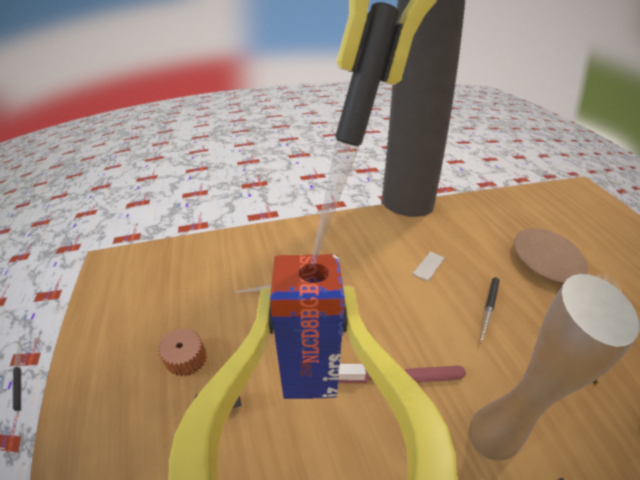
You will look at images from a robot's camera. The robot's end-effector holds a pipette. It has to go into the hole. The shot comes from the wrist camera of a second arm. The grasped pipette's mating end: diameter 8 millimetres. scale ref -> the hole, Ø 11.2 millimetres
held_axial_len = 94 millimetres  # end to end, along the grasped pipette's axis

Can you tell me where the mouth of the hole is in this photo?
(313, 272)
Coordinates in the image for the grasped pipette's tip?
(313, 263)
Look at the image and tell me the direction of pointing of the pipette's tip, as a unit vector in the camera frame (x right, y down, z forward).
[-0.25, 0.90, 0.36]
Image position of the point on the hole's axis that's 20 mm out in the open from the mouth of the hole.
(313, 225)
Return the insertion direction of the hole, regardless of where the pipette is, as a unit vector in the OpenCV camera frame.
[0.01, 0.85, 0.52]
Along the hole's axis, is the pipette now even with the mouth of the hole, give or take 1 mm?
Yes
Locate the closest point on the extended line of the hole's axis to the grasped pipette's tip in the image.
(313, 271)
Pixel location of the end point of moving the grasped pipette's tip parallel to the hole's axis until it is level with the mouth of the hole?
(313, 264)
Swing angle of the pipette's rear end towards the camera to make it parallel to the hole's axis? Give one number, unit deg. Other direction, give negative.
+9
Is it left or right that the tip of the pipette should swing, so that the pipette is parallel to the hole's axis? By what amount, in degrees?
Right, 15 degrees
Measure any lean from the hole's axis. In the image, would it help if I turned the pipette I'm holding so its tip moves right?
Yes
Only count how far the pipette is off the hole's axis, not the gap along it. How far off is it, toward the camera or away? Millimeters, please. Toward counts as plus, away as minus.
-5 mm
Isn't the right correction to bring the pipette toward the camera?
Yes
